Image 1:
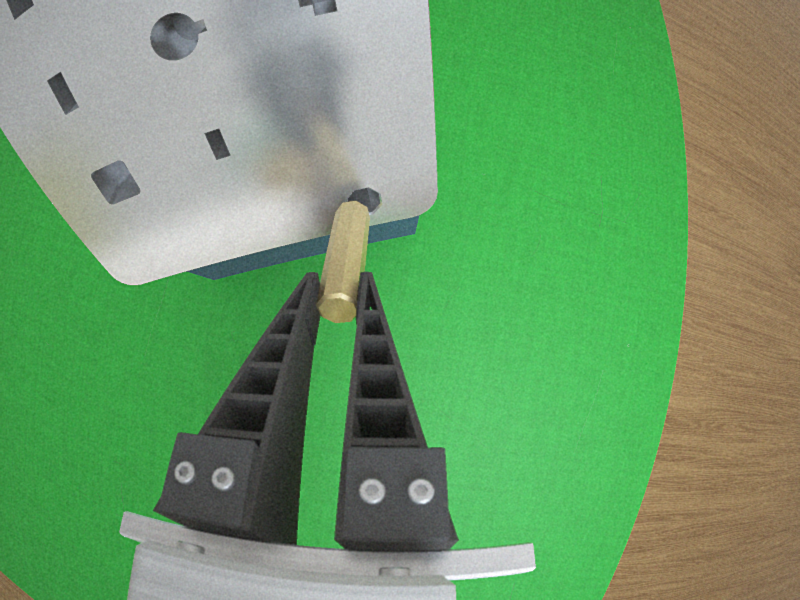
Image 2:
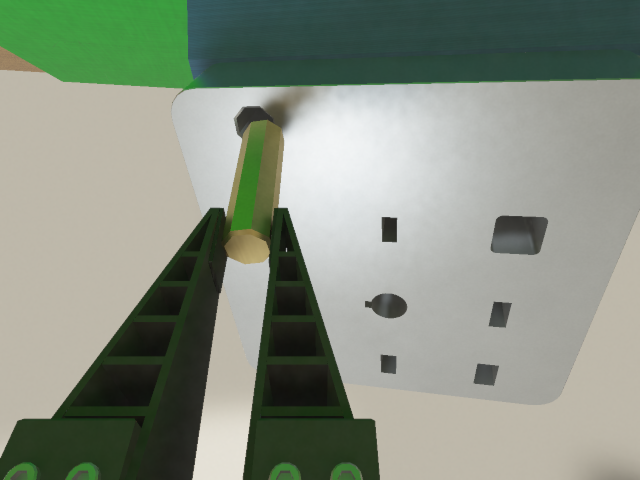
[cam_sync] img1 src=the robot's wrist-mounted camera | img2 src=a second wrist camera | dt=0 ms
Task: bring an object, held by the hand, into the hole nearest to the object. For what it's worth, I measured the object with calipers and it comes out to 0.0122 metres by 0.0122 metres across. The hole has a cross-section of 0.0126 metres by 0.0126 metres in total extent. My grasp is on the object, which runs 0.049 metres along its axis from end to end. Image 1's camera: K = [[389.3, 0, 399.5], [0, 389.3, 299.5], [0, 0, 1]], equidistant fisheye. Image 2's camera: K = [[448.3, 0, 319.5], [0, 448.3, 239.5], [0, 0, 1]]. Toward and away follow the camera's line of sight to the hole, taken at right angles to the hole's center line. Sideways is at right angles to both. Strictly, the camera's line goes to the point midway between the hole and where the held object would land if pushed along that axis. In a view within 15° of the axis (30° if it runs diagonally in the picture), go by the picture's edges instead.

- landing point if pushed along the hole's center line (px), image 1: [351, 204]

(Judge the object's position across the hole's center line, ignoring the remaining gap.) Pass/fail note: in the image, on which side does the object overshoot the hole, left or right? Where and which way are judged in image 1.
Left

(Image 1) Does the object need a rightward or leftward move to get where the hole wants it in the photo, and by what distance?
Rightward, 5 mm
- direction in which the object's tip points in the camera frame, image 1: [0.00, -0.73, 0.69]
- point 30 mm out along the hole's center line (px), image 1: [375, 257]
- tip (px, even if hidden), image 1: [353, 213]

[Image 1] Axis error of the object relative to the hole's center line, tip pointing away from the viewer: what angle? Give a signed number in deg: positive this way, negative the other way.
8.0

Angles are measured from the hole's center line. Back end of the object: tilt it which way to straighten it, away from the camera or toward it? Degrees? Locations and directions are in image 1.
Away from the camera, 8.0°
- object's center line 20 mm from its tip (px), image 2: [258, 175]
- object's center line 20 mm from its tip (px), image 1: [347, 246]
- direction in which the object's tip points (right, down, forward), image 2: [0.00, -0.73, 0.69]

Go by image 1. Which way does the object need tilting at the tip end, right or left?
Left

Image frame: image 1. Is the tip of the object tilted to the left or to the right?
The tip is tilted to the right.
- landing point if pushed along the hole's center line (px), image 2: [269, 127]
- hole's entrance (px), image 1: [364, 202]
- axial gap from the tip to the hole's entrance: 6 mm
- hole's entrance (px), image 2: [255, 126]
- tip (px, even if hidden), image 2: [264, 135]

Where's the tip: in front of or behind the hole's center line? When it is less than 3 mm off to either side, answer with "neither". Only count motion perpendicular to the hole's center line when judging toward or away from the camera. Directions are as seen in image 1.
neither

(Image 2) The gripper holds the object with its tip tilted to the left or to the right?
The tip is tilted to the left.

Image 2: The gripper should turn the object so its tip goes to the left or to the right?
So the tip goes to the right.
